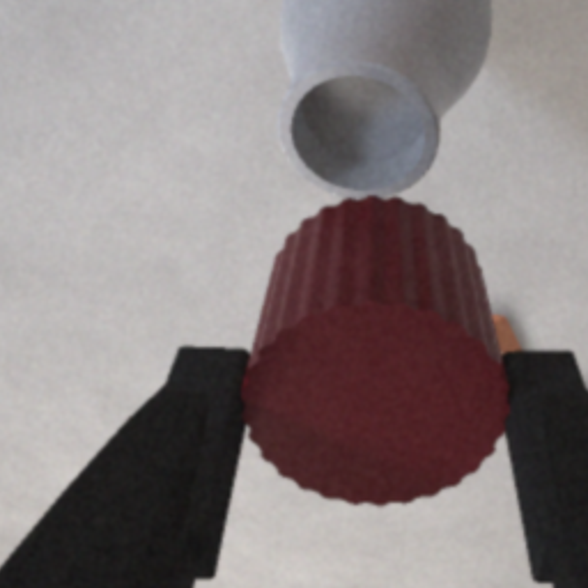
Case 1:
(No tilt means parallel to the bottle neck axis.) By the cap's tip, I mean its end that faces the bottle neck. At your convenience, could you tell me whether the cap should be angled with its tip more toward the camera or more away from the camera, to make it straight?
Toward
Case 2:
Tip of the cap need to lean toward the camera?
Yes
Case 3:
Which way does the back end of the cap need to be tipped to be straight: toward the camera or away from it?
The back end needs to be tipped away from the camera.
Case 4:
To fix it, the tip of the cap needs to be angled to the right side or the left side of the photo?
It needs to be angled to the right side.
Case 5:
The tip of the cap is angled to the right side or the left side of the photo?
It is angled to the left side.
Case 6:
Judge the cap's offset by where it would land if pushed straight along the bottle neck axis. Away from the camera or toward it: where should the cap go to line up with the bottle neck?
Toward it
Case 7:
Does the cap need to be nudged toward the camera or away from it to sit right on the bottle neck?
Toward it
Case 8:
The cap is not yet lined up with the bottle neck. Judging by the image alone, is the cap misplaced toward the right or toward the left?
Toward the right
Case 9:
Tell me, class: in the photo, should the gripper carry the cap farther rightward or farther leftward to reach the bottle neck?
It should carry it farther leftward.
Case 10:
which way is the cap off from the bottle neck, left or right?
right
